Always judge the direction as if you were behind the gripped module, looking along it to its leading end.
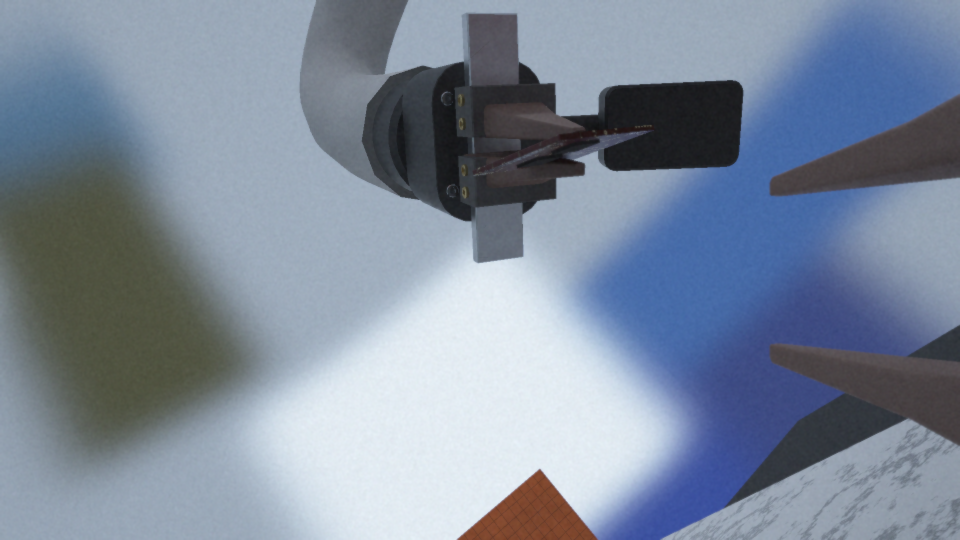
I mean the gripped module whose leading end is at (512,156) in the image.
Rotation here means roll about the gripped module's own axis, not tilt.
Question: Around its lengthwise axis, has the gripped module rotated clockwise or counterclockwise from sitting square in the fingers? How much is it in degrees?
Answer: 18° clockwise
